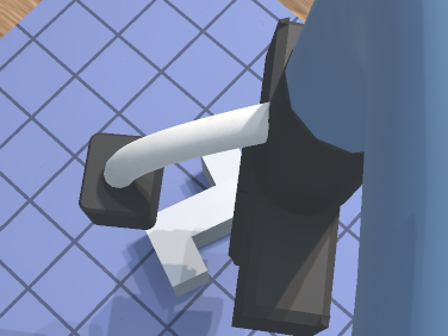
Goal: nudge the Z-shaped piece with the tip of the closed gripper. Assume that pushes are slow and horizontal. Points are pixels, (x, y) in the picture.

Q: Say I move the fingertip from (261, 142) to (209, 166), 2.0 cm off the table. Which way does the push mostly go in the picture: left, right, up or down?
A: left

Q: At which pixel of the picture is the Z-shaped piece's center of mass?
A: (205, 218)

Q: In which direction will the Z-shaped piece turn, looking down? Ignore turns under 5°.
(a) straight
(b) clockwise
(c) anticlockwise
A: c
